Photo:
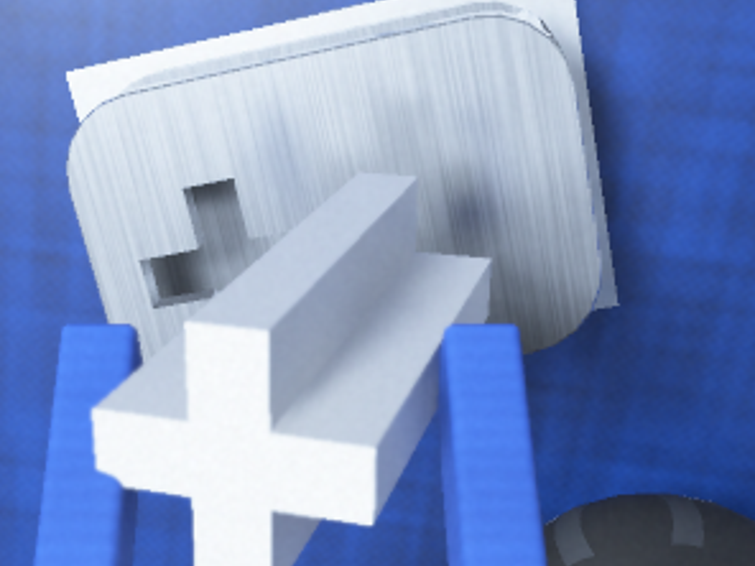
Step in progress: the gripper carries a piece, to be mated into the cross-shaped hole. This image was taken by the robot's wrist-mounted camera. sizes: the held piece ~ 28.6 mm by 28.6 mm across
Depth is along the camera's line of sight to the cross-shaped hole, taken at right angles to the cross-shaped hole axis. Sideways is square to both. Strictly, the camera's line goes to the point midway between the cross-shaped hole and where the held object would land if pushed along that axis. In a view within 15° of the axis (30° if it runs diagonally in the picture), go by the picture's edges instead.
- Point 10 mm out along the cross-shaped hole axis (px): [219, 287]

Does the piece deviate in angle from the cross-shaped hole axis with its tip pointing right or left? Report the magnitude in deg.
10.2 deg right

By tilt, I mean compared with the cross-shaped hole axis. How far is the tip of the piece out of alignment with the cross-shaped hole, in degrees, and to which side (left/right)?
10.2 degrees, right
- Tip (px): [385, 277]

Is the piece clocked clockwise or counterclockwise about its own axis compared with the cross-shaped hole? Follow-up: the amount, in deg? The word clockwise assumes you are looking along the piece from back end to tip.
13.0 deg clockwise

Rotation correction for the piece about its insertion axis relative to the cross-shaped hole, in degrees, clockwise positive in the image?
-13.0
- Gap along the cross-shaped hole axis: 30.8 mm
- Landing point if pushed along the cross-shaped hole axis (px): [396, 219]
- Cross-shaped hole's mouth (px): [229, 269]

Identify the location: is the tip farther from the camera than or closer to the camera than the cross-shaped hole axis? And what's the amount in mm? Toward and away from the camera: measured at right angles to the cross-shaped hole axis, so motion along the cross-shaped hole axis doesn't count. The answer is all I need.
18.1 mm closer

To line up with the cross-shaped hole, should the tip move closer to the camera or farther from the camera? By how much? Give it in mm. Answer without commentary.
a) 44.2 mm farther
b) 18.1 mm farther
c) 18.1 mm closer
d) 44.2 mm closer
b

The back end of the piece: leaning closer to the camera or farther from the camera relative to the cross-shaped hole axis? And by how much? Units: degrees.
5.3 deg farther
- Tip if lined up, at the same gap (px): [193, 332]
